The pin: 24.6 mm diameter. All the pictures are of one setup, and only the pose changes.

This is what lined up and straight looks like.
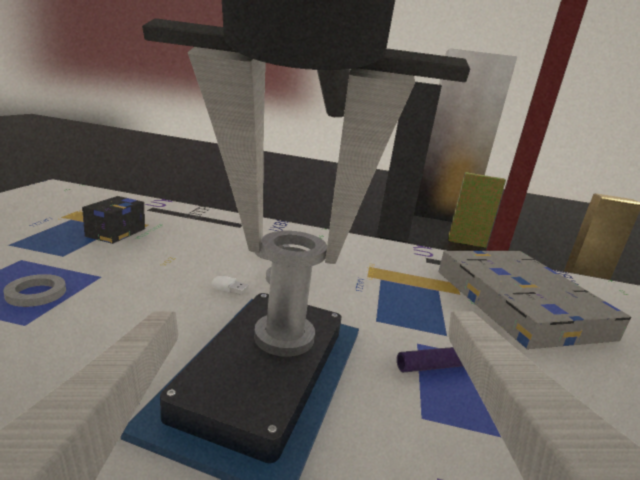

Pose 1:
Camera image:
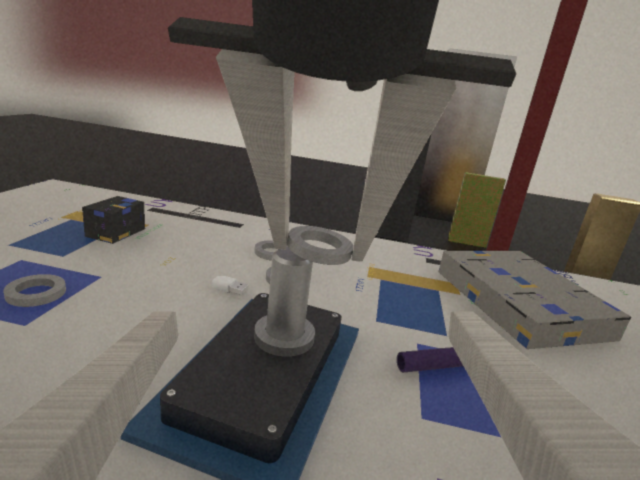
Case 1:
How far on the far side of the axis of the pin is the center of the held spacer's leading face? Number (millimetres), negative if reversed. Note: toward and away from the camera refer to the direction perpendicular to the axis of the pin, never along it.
-0.8
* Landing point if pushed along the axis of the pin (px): (317, 257)
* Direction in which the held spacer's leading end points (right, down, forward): [-0.22, 0.90, 0.37]

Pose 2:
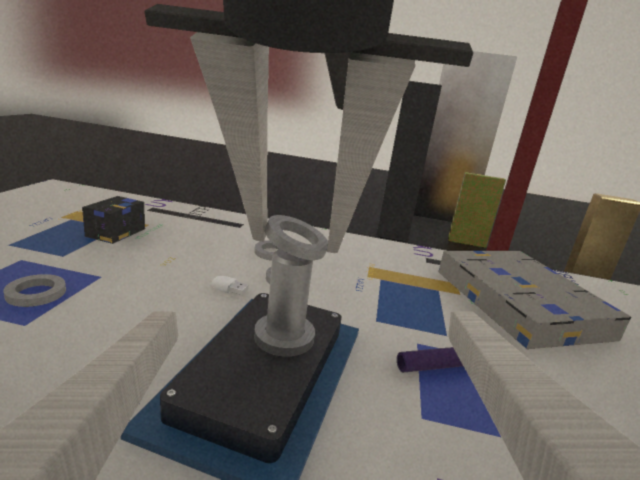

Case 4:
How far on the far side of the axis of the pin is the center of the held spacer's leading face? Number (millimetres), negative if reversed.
+2.5
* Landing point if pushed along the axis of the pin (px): (293, 252)
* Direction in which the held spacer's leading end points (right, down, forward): [-0.42, 0.83, 0.37]

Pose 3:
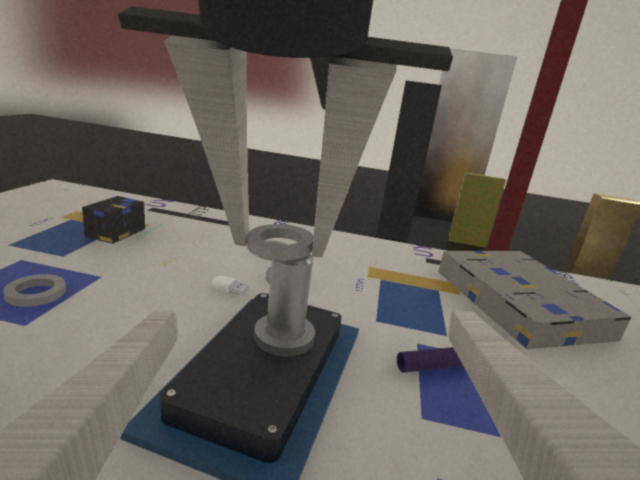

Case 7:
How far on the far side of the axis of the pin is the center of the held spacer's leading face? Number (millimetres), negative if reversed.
-0.7
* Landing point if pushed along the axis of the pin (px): (279, 252)
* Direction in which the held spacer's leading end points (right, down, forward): [-0.07, 0.92, 0.39]
